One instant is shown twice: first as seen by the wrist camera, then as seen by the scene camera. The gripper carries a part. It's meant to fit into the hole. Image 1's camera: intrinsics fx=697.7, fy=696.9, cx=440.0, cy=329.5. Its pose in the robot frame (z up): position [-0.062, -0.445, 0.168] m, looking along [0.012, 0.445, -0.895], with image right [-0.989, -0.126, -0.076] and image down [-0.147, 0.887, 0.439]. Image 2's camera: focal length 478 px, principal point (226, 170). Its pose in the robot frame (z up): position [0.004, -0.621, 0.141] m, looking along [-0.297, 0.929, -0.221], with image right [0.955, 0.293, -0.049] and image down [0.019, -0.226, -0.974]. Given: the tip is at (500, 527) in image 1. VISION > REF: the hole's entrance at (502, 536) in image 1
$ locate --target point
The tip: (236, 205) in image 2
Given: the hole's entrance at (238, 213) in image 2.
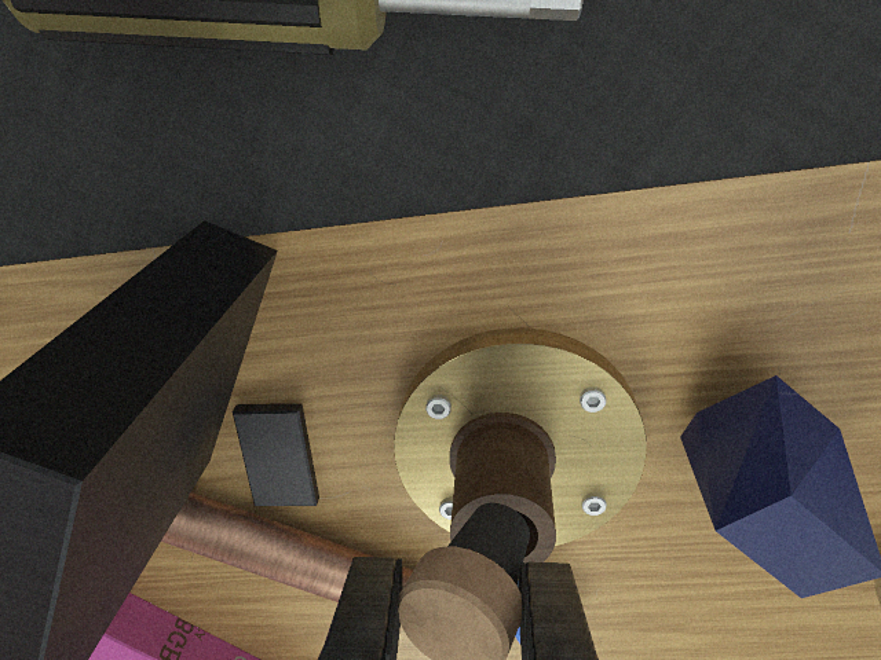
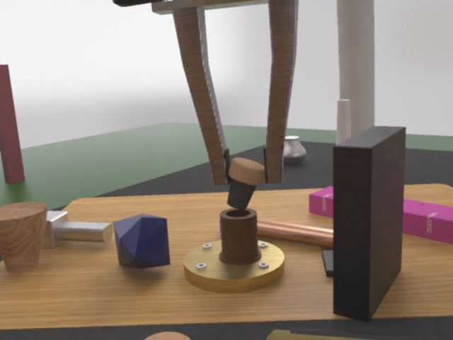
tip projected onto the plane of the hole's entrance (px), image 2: (237, 218)
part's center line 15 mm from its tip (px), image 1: (475, 577)
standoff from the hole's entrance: 8 mm

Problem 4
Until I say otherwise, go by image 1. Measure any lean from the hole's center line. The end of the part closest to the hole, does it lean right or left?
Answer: It leans right.

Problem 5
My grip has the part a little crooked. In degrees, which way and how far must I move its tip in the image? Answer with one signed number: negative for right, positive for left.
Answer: 19°
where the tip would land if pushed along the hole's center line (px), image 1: (500, 501)

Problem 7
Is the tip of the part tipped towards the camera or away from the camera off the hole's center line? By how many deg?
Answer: 1 degree towards

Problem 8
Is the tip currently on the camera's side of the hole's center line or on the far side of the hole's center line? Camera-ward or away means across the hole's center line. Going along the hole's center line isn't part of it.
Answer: camera's side

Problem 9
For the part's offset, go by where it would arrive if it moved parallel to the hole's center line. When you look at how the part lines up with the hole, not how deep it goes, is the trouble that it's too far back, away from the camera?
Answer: No

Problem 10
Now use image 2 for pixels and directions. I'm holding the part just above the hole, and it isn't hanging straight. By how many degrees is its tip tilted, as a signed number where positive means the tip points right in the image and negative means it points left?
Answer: -19°

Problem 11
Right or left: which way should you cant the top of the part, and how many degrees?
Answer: Left, 19 degrees
